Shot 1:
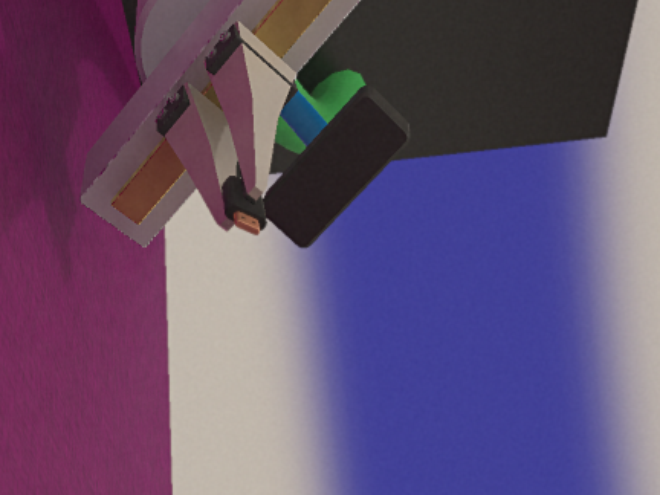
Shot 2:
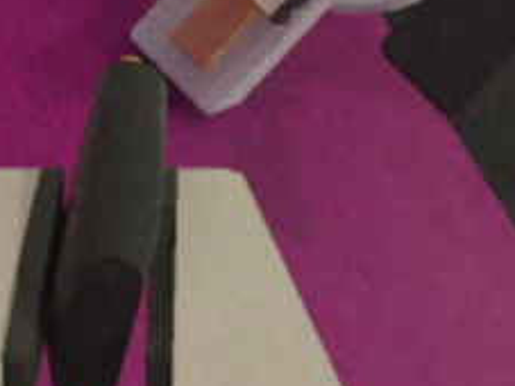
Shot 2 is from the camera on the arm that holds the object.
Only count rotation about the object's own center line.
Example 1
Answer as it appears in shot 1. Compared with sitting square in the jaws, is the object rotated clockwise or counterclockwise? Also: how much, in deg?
counterclockwise, 14°
